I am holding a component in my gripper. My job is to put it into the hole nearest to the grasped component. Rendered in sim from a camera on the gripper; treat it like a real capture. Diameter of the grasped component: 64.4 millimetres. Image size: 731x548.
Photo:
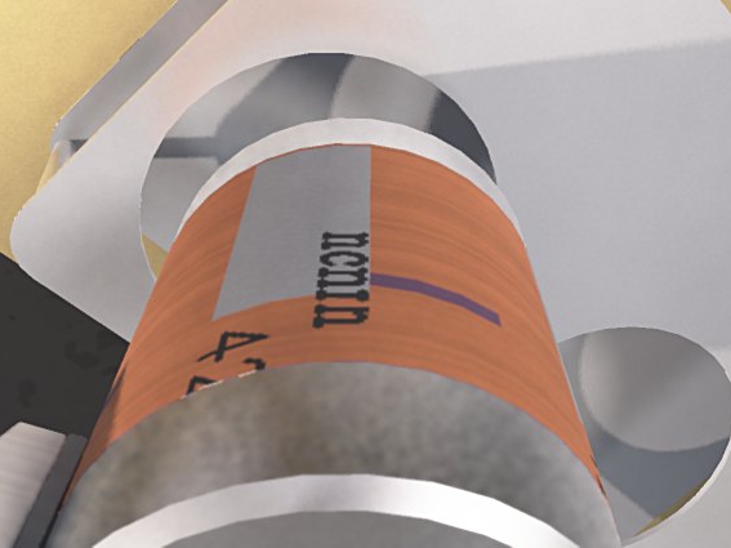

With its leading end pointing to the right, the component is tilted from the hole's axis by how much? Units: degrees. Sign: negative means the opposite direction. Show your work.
Leading end at [352, 279]
50 mm back along its center line: [345, 462]
If it were straight, that would be at [391, 473]
The difference has a component of 43.6 px to the left
At about 7.42 px/mm, that's 43.6 / 7.42 = 5.9 mm
Its back end leans asin(5.9 / 50) = 7° that way, so its leading end points to the right
Final answer: 7

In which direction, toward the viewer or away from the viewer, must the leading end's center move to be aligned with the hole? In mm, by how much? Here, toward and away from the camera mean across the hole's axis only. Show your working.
Leading end at [352, 279], hole at [325, 222]
Gap along the axis ≈ 17.7 mm
Pushed straight in, it lands at [343, 232]
Its miss has a component of 13.0 px away from the viewer
Scale that way ≈ 4.38 px/mm
Offset = 13.0 / 4.38 = 3.0 mm
Final answer: Toward, 3.0 mm

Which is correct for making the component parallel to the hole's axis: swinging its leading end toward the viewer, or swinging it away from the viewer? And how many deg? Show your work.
If it were straight, the component would be seen about 33° from end-on
It's seen about 29° from end-on
Its back end leans 33 - 29 = 4° toward the viewer, so its leading end points away from the viewer
Final answer: Toward, 4°

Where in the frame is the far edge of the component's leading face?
[375, 412]

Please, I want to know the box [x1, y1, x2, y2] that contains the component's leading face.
[185, 126, 515, 413]

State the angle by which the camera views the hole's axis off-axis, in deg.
29°

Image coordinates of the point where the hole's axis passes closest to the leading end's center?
[333, 268]

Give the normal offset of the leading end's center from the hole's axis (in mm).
4.3 mm
